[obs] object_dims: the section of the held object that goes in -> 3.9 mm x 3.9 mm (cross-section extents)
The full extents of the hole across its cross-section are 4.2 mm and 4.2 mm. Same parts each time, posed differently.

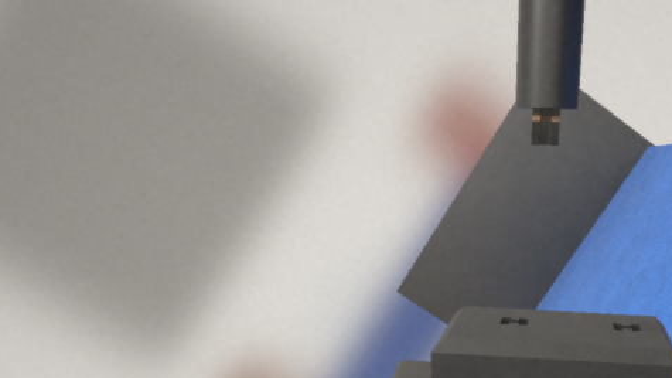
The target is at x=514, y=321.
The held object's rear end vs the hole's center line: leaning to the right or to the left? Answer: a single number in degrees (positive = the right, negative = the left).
0
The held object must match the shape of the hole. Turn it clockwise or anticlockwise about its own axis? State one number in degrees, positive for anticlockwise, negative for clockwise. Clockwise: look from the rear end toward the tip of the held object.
-1
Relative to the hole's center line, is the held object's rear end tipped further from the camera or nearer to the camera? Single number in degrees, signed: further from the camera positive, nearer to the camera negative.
0
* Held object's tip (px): x=544, y=144
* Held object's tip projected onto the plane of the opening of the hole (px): x=536, y=316
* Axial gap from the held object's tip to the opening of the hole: 25.7 mm

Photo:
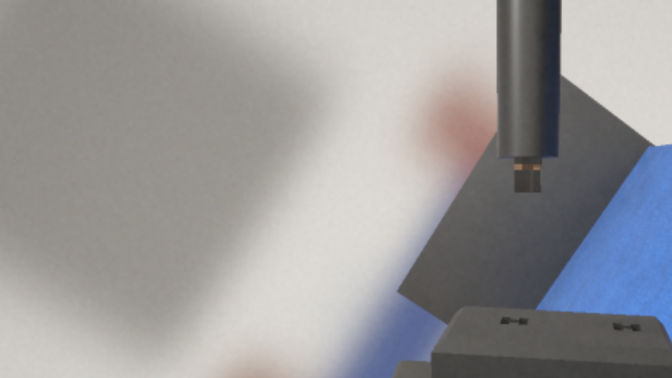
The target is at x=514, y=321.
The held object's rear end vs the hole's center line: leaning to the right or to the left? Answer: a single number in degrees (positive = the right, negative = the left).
-2
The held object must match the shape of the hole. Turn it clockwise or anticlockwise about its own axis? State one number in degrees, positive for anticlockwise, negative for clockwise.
-1
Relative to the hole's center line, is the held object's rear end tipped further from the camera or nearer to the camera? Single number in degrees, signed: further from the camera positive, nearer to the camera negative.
4
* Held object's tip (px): x=528, y=192
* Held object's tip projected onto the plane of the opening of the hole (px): x=522, y=317
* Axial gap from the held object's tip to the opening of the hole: 19.0 mm

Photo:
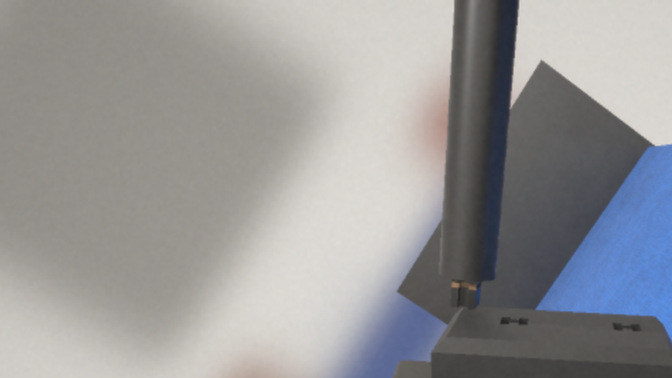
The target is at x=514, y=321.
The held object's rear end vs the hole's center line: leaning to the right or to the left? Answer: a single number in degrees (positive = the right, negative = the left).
3
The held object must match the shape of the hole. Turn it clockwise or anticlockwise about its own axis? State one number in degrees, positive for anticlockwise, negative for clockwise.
5
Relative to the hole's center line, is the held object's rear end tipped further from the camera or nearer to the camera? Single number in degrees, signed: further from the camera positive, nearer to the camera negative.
0
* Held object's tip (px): x=465, y=305
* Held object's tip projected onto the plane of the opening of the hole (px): x=465, y=311
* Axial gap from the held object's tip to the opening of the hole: 0.9 mm

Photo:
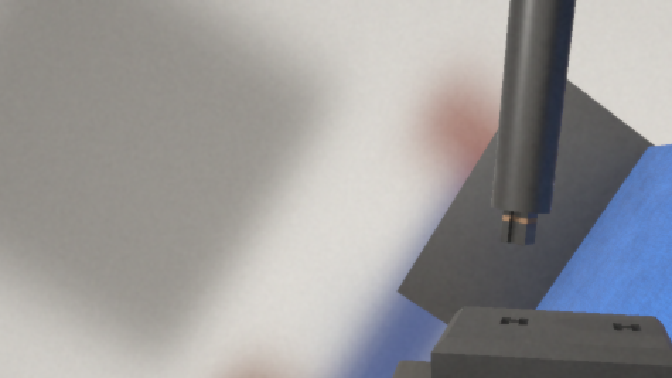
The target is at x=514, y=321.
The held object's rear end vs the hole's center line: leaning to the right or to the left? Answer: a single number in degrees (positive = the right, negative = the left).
4
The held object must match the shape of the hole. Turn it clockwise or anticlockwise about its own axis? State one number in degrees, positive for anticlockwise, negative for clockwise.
20
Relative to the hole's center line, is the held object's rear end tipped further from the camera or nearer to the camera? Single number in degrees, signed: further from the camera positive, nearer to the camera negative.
1
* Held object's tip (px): x=517, y=242
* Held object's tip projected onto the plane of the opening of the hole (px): x=514, y=318
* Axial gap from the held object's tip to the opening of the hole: 11.7 mm

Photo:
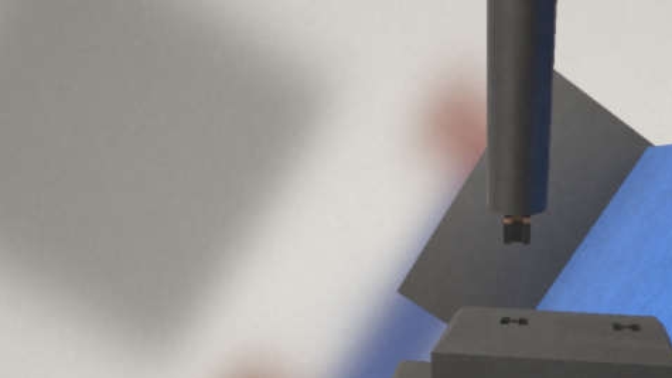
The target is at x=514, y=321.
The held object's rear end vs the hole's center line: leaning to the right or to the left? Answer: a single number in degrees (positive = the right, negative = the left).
-1
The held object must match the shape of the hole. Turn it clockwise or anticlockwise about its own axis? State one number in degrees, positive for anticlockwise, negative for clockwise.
-7
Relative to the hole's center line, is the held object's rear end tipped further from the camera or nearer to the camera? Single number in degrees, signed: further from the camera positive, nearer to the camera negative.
-9
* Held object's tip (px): x=516, y=240
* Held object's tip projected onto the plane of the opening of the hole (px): x=513, y=318
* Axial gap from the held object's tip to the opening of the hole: 12.1 mm

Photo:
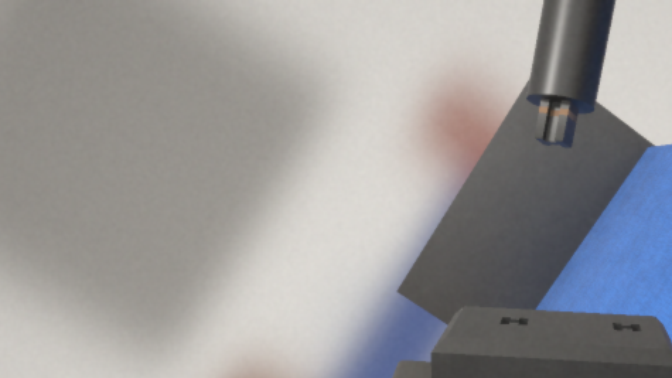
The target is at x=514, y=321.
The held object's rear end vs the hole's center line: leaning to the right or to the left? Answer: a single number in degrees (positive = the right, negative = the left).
8
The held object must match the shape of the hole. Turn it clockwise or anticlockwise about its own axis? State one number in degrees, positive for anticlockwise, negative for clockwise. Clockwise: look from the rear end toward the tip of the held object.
19
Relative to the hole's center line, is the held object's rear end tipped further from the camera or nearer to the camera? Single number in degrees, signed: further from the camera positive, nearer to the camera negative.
11
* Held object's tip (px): x=553, y=143
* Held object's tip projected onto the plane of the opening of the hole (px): x=542, y=336
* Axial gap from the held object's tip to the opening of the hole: 26.2 mm

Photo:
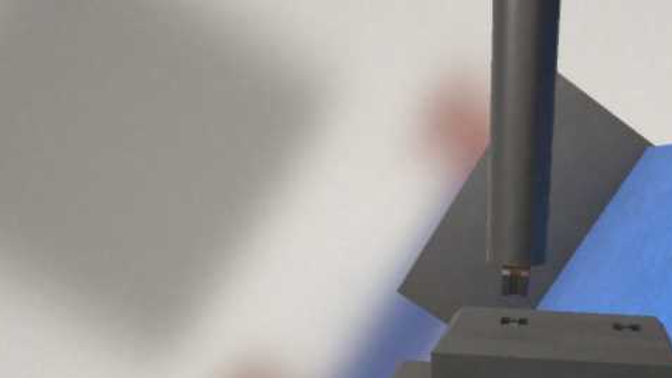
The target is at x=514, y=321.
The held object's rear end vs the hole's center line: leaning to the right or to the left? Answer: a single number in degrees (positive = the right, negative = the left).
0
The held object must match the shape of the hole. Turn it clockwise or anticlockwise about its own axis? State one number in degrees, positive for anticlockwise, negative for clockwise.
0
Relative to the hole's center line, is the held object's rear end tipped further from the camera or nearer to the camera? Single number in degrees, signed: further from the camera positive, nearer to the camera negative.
0
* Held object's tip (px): x=515, y=293
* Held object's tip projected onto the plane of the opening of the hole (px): x=514, y=321
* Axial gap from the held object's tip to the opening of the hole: 4.3 mm

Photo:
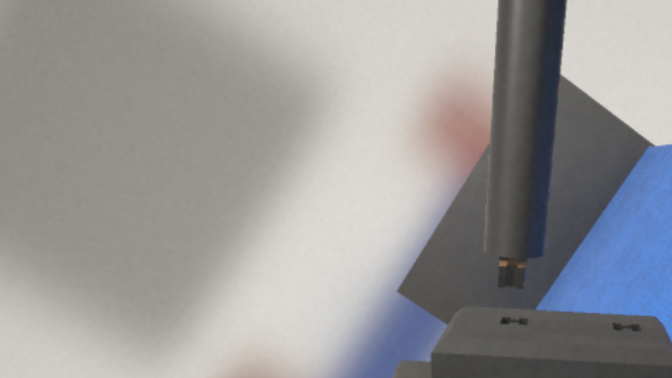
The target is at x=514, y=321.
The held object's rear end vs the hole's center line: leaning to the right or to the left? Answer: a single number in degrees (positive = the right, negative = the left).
2
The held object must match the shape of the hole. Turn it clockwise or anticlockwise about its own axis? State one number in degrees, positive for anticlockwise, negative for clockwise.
-1
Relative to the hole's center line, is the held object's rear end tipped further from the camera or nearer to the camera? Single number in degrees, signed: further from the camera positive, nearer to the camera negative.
0
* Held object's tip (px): x=511, y=285
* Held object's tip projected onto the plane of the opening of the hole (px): x=510, y=322
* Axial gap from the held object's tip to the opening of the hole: 5.7 mm
